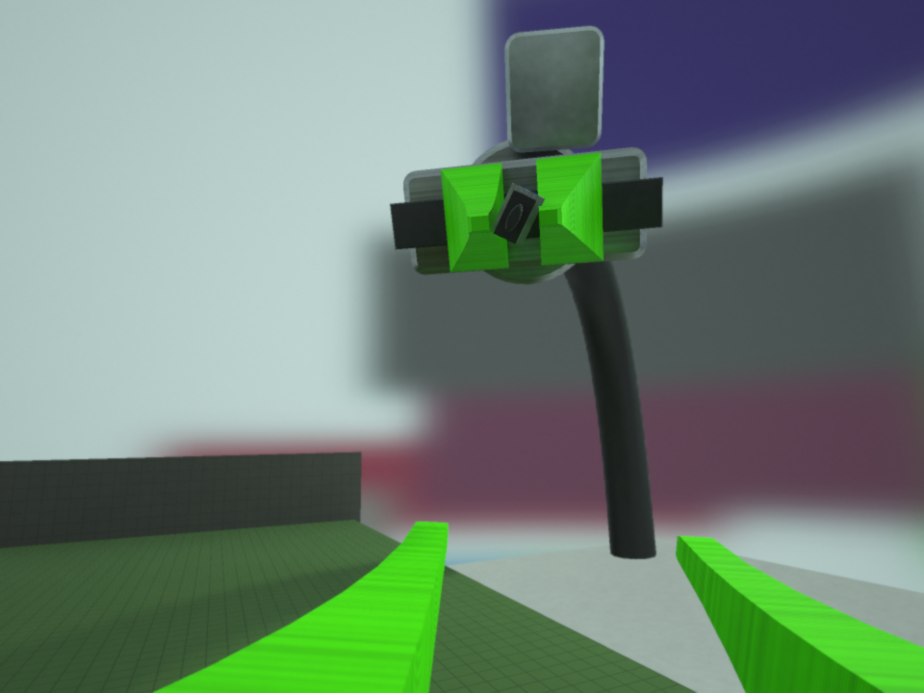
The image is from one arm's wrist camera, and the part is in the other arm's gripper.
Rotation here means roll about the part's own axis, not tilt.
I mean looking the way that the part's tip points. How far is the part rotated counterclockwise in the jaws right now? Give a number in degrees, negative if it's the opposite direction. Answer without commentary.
+30.2

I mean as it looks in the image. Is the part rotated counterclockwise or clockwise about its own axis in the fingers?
clockwise

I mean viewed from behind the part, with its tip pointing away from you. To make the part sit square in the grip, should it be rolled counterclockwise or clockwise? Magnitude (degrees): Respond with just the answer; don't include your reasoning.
clockwise, 30.2°
